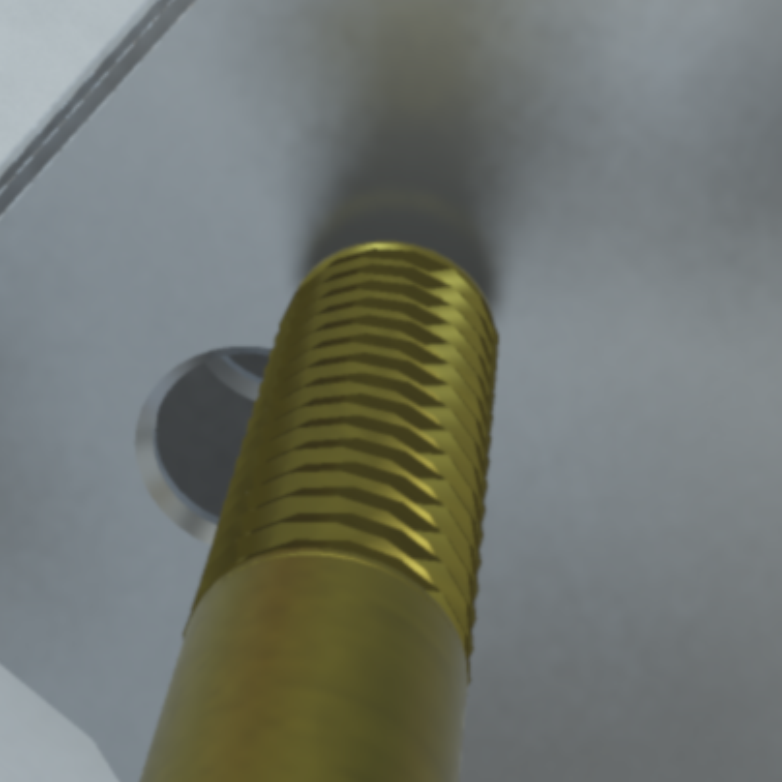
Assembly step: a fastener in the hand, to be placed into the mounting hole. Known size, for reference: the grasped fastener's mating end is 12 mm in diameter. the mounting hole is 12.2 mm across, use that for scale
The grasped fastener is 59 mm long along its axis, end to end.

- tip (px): (390, 333)
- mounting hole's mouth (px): (252, 453)
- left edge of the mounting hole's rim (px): (151, 431)
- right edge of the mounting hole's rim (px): (354, 475)
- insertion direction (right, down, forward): [0.14, -0.41, 0.90]
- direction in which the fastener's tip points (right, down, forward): [0.17, -0.45, 0.88]
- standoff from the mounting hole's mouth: 3 mm
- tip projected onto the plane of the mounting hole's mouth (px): (393, 313)
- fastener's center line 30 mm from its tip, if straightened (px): (343, 658)
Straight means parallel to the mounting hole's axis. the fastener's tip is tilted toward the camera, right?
yes
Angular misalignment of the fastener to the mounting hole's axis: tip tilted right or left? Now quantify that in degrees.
right, 1°
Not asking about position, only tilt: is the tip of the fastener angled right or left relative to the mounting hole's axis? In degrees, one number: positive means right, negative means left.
1
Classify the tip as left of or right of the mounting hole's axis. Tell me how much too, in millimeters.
right, 6 mm
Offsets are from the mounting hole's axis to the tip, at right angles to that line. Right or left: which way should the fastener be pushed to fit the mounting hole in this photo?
It should be pushed to the left.
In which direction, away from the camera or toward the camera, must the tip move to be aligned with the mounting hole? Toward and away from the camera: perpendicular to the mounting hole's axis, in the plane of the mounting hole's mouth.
away
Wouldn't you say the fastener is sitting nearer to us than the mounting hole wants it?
Yes
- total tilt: 3°
